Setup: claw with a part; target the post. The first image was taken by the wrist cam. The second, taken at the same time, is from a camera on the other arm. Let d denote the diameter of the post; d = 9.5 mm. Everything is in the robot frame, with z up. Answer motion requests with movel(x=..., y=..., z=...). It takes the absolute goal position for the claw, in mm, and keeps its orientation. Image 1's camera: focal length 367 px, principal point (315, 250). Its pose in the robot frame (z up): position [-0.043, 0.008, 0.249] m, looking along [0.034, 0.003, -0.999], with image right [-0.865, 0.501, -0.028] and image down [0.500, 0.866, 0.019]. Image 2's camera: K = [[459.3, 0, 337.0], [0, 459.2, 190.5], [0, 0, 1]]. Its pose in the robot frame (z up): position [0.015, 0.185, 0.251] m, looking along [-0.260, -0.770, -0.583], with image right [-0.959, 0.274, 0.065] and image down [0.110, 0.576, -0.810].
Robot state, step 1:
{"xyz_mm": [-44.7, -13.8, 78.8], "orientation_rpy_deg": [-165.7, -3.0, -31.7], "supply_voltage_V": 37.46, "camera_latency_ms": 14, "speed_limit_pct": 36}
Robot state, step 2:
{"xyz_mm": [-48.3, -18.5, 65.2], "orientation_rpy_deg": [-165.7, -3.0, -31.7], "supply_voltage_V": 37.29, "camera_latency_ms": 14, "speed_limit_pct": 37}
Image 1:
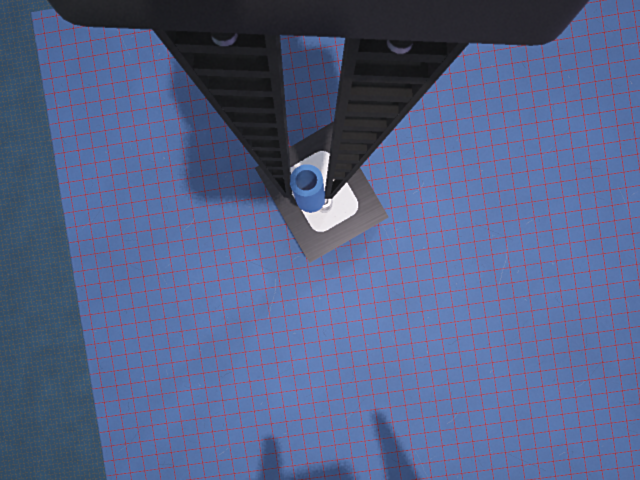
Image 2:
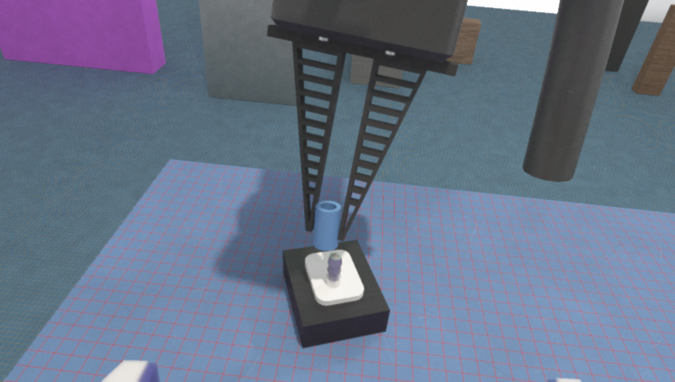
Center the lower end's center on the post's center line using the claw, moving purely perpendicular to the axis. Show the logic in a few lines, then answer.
Now at [-48.3, -18.5, 65.2]
Move by [-6.0, 3.4, 0.0]
x: -48.3 - 6.0 = -54.3
y: -18.5 + 3.4 = -15.1
z: 65.2 + 0.0 = 65.2
So: movel(x=-54.3, y=-15.1, z=65.2)
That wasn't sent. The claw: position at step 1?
[-44.7, -13.8, 78.8]
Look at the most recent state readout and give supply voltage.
37.29 V
